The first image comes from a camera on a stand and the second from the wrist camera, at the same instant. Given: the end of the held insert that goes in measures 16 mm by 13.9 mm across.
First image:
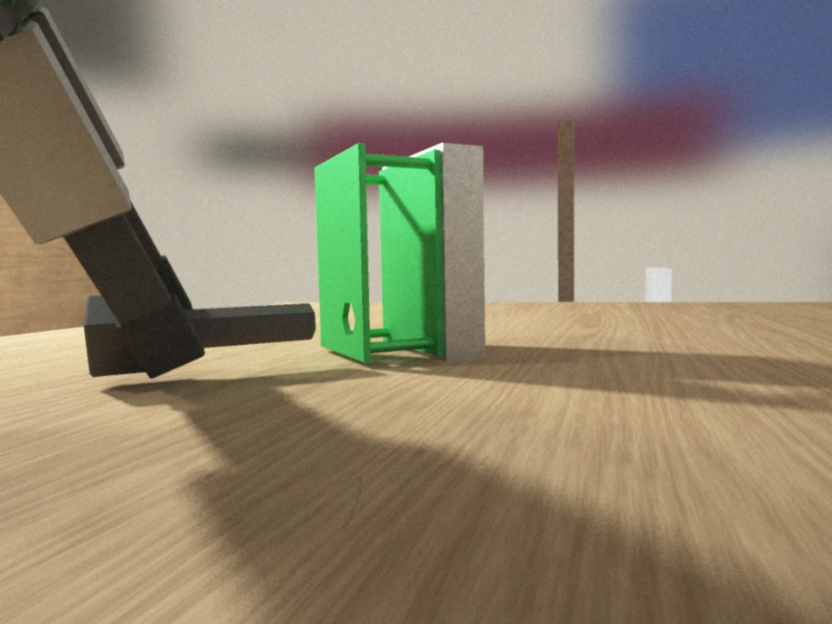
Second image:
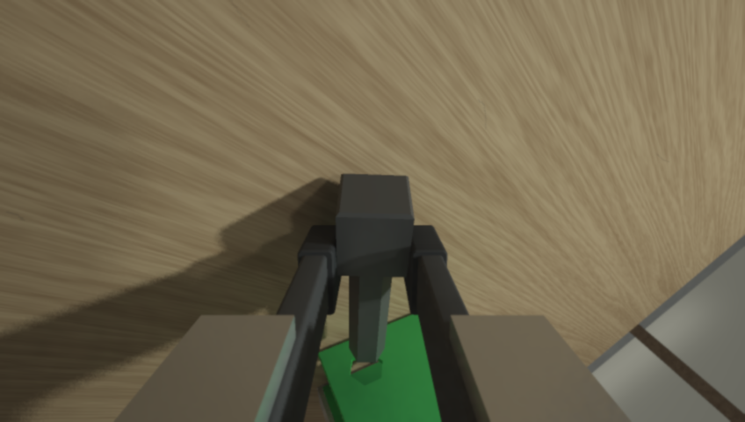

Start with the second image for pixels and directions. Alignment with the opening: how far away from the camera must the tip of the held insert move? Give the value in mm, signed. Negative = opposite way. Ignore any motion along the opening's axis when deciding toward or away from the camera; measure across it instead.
0
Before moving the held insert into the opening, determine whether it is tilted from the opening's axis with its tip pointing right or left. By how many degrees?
Left, 1°
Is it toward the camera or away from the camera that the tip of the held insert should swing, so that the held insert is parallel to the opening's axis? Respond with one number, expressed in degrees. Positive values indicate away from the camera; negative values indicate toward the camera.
+1
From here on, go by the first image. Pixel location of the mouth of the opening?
[348, 319]
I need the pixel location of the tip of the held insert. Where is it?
[312, 321]
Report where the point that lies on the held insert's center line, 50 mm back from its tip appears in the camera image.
[189, 329]
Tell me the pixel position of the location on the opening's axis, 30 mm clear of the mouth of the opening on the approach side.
[281, 323]
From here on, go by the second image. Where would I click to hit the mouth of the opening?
[366, 367]
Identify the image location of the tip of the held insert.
[366, 349]
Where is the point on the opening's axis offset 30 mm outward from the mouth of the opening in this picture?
[366, 331]
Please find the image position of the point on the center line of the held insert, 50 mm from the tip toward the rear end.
[370, 272]
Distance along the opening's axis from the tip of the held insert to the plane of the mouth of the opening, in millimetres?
17 mm
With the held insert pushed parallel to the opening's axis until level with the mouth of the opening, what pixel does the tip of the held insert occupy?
[366, 368]
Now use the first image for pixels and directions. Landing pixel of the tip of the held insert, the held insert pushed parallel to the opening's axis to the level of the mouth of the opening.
[348, 319]
